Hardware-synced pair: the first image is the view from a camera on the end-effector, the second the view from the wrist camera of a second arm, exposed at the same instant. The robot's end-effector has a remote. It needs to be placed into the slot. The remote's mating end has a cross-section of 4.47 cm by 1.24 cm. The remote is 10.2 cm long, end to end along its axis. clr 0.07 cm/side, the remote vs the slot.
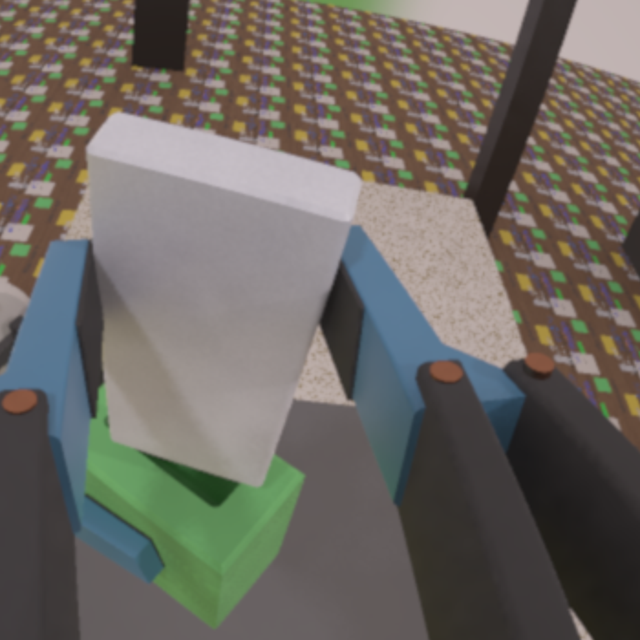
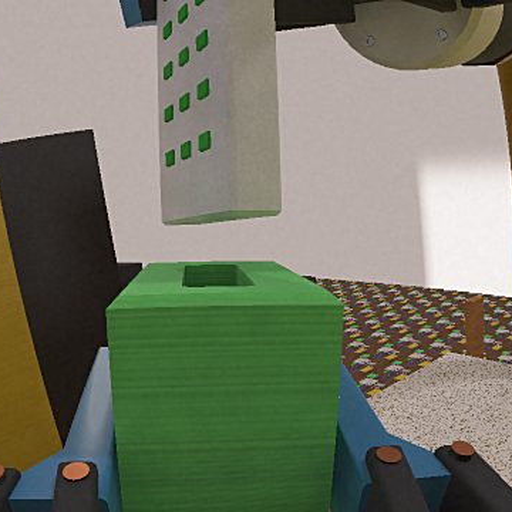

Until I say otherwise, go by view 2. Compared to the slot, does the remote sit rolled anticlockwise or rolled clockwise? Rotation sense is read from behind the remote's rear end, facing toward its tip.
Anticlockwise
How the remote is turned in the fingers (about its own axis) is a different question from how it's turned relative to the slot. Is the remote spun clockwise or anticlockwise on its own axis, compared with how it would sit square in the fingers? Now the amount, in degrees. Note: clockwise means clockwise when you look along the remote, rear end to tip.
22° clockwise
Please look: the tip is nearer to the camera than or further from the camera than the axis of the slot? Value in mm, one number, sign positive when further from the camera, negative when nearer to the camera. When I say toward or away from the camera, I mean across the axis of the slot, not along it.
+8
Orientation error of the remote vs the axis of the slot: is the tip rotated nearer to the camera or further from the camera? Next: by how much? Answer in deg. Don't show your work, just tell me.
3° nearer
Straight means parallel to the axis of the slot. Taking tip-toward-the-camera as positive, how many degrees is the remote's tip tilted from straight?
3 degrees
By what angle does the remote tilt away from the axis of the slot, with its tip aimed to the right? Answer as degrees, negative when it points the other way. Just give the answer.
+1
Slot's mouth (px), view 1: (171, 449)
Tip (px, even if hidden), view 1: (190, 447)
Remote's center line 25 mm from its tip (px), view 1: (195, 402)
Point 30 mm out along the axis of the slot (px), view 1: (168, 397)
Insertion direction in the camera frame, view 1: [-0.04, 0.61, 0.79]
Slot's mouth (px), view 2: (214, 273)
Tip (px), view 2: (213, 220)
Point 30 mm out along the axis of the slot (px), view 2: (213, 141)
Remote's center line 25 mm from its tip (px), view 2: (210, 119)
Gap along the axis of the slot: 12 mm
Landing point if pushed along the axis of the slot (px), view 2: (214, 270)
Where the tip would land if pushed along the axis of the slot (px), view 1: (190, 465)
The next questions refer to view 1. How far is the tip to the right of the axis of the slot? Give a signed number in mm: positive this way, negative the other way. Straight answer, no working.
+6
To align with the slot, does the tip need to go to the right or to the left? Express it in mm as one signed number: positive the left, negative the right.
+6
